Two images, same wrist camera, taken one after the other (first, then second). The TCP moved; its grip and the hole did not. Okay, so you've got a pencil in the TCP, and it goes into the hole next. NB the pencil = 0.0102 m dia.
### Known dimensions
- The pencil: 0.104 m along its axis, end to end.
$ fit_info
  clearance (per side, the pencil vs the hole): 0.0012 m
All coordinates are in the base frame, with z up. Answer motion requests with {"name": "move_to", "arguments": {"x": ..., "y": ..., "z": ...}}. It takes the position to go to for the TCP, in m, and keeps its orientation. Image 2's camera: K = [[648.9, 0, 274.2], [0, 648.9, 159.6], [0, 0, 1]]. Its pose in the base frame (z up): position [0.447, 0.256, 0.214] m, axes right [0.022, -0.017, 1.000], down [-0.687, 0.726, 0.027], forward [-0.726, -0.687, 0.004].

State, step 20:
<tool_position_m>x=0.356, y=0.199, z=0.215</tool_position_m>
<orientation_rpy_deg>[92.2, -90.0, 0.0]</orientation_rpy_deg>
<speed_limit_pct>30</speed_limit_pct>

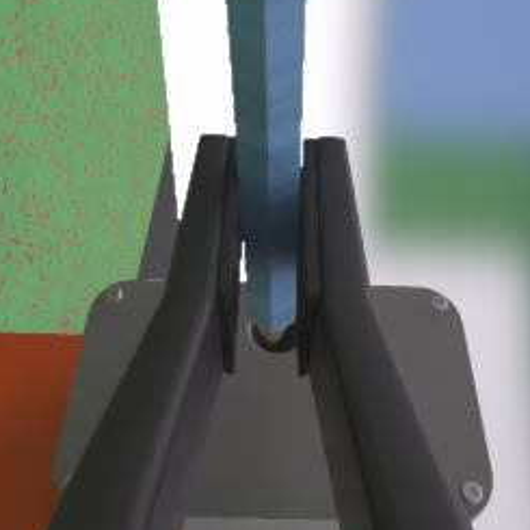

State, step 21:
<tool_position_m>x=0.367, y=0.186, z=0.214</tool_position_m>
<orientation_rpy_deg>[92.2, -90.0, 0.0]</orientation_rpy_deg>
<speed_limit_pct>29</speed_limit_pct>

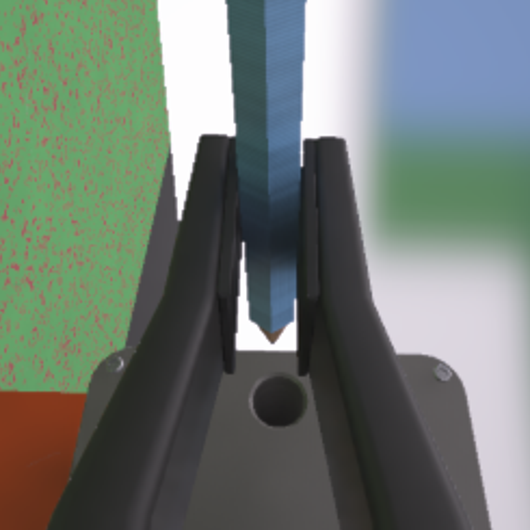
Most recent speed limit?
29%
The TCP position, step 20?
x=0.356, y=0.199, z=0.215
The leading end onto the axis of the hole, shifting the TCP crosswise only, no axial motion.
{"name": "move_to", "arguments": {"x": 0.367, "y": 0.186, "z": 0.216}}
